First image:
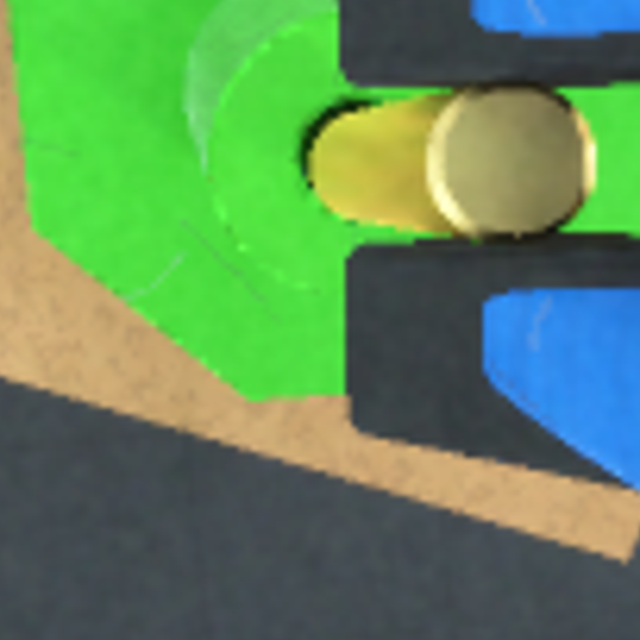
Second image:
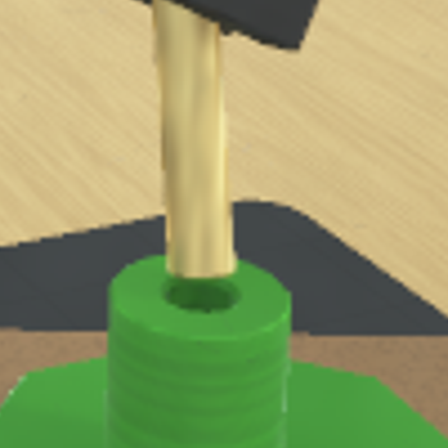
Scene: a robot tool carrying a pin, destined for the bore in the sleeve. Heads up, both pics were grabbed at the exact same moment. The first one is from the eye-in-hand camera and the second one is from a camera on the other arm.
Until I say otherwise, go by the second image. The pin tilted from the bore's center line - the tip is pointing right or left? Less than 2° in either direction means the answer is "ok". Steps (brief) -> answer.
Tip at [202, 273]
30 mm back along its center line: [185, 18]
If it were straight, that would be at [213, 32]
The difference has a component of 28.7 px left
At about 8.78 px/mm, that's 28.7 / 8.78 = 3.3 mm
Its tail end leans asin(3.3 / 30) = 6° that way, so its tip points right
So: right
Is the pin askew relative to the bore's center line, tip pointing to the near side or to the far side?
near side
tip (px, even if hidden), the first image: [364, 166]
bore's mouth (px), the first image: [357, 157]
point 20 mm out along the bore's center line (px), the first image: [412, 236]
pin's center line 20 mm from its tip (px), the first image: [422, 164]
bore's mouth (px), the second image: [200, 292]
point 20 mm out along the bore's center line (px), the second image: [207, 134]
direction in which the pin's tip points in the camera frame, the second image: [0.06, 1.00, 0.01]
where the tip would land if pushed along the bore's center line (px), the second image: [201, 292]
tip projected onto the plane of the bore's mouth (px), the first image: [358, 158]
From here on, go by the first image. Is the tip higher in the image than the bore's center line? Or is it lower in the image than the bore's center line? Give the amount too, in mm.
0.0 mm
